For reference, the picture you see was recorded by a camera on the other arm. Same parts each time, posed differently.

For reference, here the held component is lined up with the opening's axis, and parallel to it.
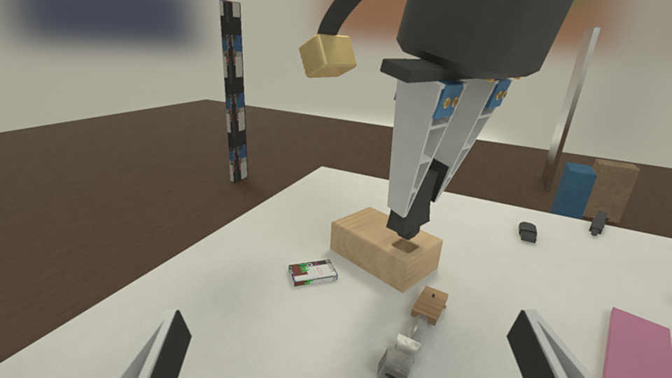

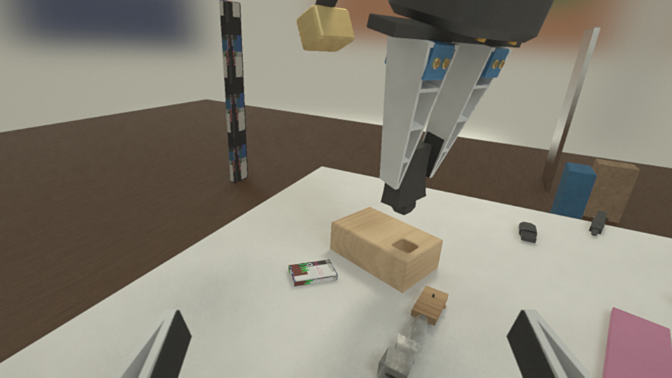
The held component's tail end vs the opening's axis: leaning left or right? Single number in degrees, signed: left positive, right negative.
2

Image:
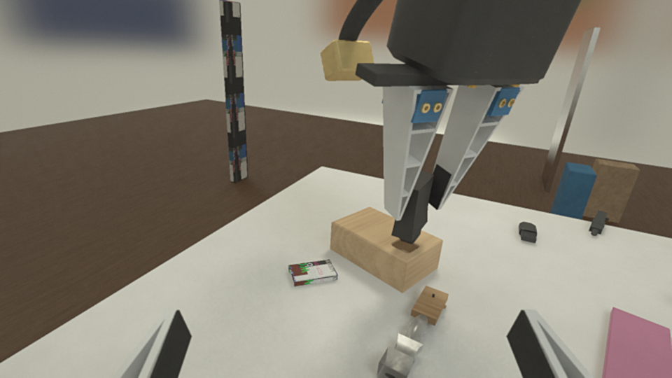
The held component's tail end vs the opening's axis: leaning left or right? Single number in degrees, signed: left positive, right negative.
1

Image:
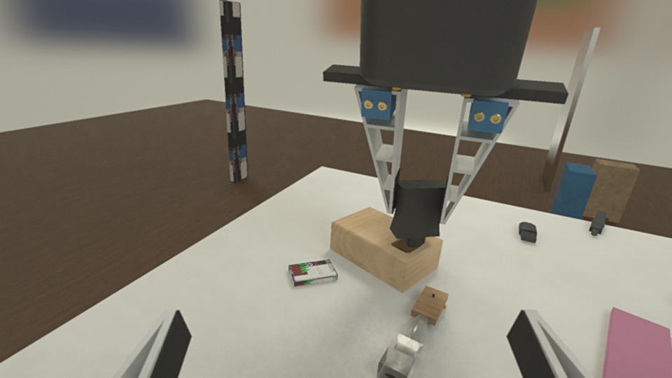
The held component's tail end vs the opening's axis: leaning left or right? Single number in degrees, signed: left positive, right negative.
0

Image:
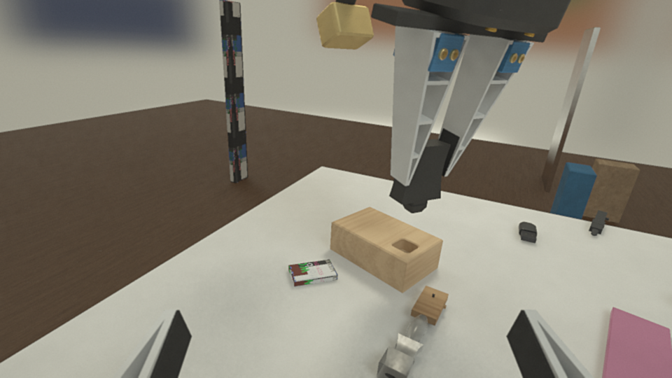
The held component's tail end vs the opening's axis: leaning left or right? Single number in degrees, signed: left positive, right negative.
0

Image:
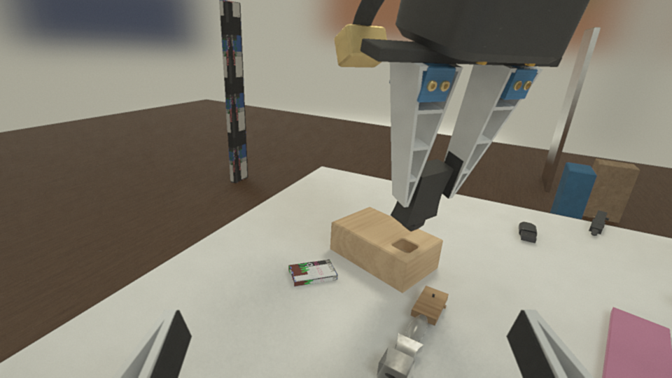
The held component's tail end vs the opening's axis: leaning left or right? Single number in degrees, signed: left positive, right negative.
-8

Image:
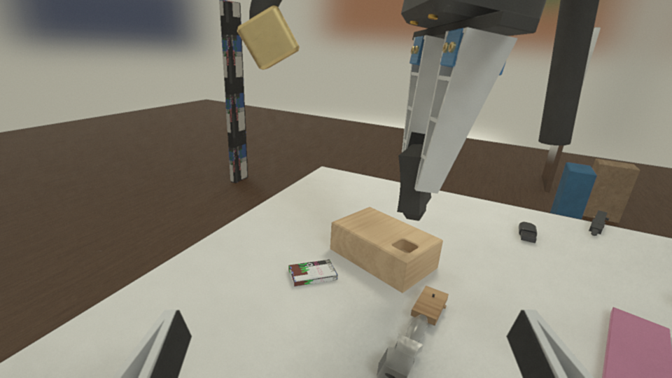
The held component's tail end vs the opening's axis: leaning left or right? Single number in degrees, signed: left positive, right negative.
6

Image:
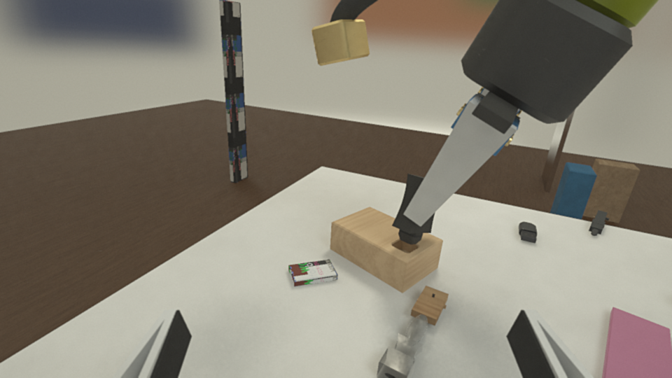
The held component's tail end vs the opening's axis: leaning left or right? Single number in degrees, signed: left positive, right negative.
-9
